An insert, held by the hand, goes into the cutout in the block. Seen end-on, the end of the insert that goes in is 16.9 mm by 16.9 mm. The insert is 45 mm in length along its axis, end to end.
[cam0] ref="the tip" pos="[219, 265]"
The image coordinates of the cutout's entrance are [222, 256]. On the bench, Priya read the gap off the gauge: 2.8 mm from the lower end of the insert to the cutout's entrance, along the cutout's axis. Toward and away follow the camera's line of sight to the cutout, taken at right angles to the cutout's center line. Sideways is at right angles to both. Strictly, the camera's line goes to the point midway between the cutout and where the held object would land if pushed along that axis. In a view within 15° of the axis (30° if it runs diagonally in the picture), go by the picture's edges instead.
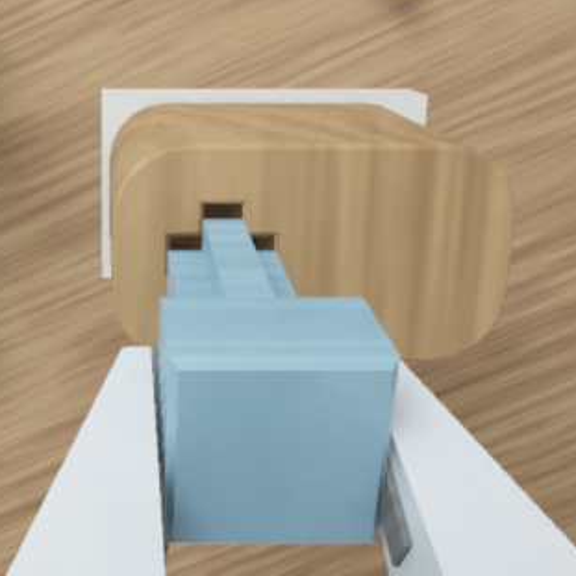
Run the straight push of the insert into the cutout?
Not yet. Swing the insert's rear end 3 deg right and 5 deg toward the camera, pivoting on its tip. Shift the insert 0.9 mm right. Then slide it straight in.

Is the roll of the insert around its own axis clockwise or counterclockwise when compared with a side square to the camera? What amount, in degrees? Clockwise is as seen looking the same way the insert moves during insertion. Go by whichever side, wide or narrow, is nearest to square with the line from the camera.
18 deg clockwise

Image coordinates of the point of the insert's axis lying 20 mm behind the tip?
[239, 331]

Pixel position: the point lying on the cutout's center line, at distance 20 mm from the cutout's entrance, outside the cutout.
[243, 306]

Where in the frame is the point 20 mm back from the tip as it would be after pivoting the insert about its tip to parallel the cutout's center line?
[241, 318]

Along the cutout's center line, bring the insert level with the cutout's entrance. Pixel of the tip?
[217, 259]
